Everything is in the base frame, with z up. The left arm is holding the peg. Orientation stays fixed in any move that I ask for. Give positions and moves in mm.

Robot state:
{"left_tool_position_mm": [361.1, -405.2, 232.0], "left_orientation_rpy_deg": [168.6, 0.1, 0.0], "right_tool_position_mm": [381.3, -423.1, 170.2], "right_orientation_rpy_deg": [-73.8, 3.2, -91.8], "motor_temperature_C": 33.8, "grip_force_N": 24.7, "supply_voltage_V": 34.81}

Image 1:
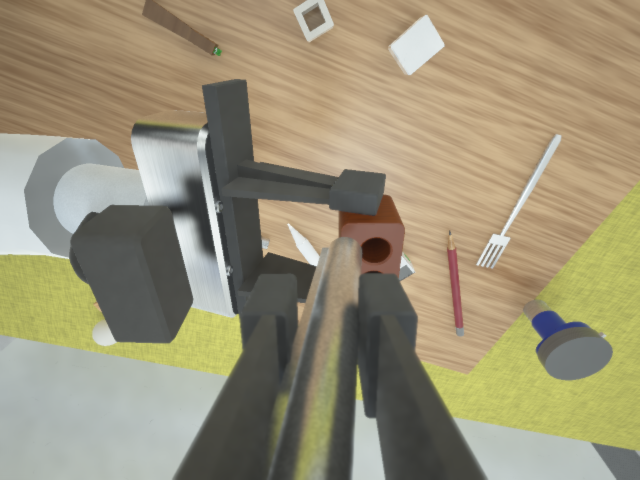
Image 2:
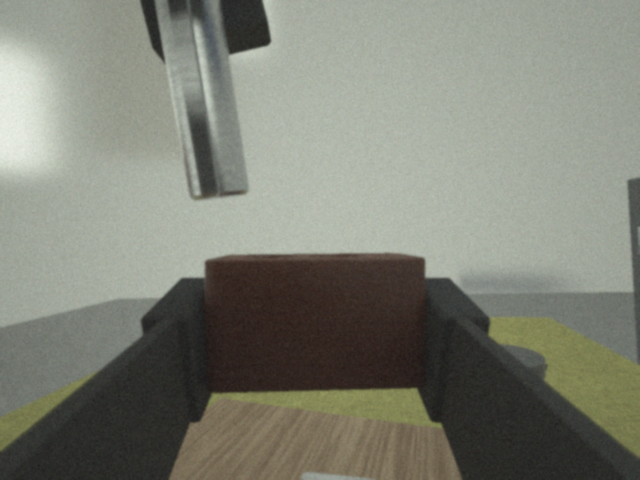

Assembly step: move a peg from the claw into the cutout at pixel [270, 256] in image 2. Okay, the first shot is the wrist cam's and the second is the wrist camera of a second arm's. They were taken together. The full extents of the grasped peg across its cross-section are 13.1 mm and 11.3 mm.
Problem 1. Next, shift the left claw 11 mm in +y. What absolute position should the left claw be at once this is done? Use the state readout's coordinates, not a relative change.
[361.1, -394.2, 232.0]
